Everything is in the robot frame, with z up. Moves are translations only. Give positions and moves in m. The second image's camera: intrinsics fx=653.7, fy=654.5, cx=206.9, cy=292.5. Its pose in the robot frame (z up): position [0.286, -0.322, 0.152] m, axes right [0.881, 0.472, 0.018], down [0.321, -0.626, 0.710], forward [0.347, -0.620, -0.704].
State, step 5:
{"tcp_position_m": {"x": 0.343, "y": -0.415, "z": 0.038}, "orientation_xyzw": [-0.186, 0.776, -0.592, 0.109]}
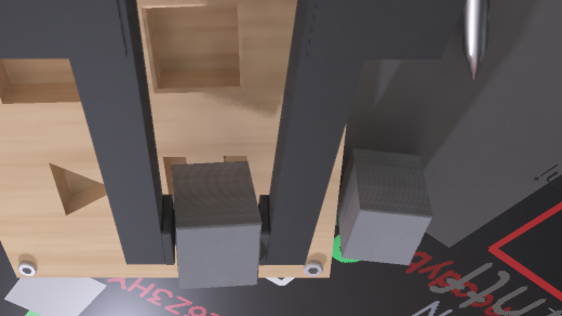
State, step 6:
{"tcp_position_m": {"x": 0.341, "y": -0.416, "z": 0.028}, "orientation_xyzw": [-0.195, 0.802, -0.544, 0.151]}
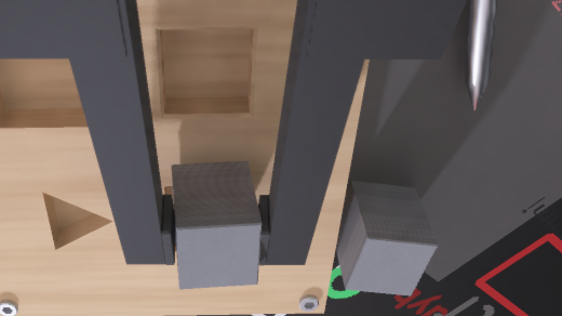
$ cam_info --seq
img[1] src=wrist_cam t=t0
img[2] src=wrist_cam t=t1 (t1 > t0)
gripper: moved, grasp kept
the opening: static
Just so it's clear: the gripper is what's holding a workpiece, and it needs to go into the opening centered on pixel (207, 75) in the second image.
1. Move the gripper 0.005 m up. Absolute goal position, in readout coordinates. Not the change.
{"x": 0.341, "y": -0.416, "z": 0.033}

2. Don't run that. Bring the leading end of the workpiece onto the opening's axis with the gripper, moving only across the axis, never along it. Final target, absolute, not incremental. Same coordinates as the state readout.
{"x": 0.326, "y": -0.389, "z": 0.028}
